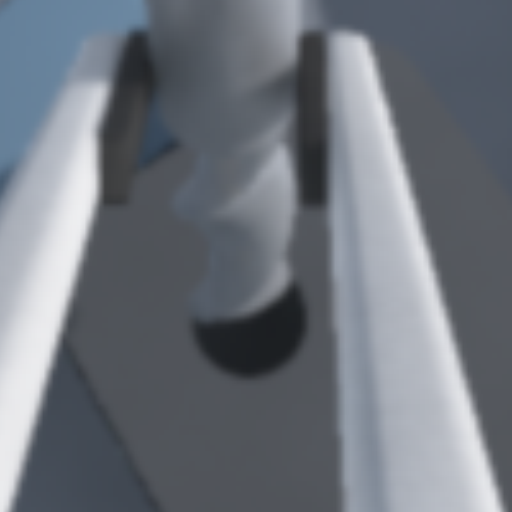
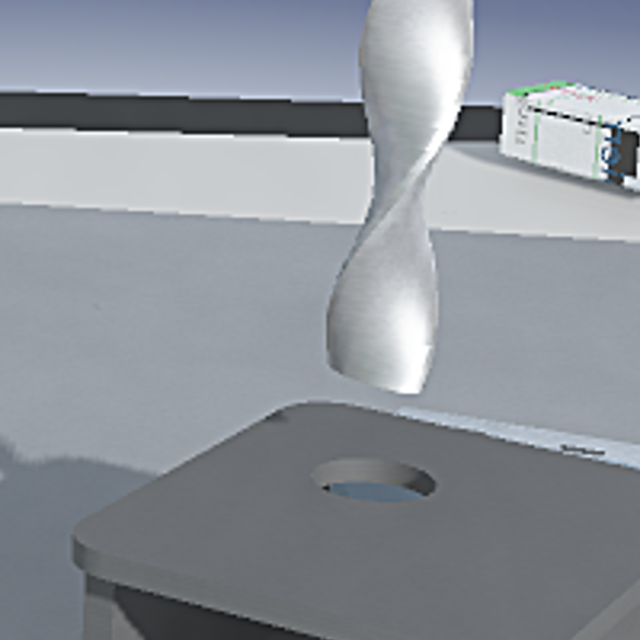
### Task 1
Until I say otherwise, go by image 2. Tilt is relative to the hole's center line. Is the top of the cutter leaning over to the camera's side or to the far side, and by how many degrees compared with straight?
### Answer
To the far side, 1.6 degrees.
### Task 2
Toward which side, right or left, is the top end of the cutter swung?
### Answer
right
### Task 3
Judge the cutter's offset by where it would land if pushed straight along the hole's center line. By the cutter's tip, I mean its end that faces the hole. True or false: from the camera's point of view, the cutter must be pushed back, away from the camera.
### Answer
False
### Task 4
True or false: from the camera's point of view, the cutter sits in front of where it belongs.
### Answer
False
